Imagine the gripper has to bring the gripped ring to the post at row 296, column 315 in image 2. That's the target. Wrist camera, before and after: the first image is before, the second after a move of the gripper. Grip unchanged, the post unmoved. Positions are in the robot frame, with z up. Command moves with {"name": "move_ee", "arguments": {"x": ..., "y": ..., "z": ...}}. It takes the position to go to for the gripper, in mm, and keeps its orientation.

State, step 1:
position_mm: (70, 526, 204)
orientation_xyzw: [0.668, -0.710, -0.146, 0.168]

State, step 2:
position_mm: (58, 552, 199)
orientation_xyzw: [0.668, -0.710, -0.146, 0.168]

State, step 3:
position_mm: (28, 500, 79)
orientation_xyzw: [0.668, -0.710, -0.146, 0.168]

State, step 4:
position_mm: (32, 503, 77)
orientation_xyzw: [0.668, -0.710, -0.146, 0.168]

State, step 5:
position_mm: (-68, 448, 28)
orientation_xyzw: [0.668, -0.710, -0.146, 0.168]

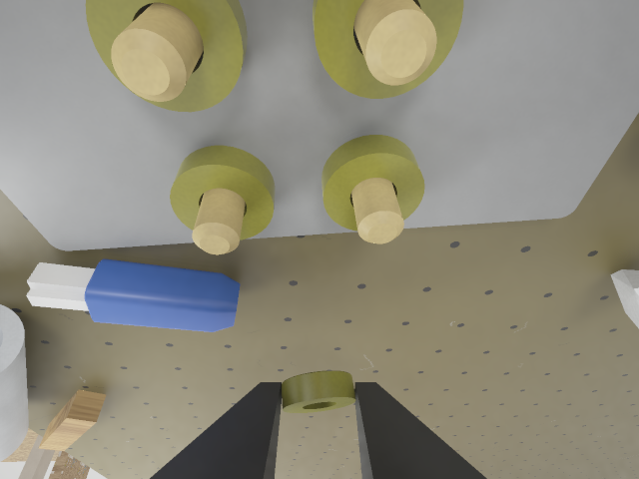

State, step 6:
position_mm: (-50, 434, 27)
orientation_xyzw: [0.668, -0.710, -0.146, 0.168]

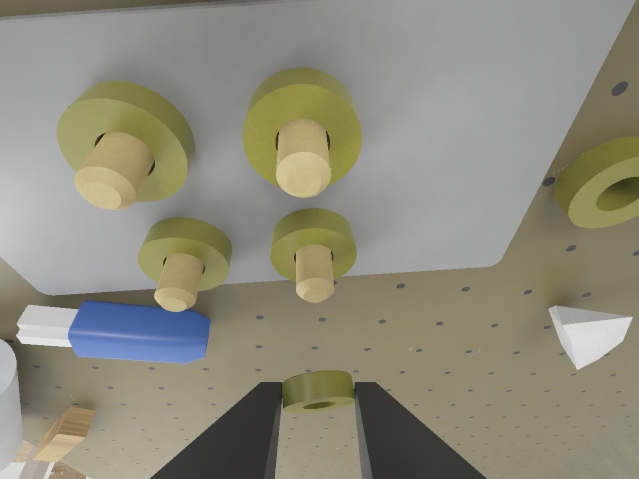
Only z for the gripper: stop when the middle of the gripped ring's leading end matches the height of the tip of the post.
{"name": "move_ee", "arguments": {"x": -50, "y": 434, "z": 24}}

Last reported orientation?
[0.668, -0.710, -0.146, 0.168]
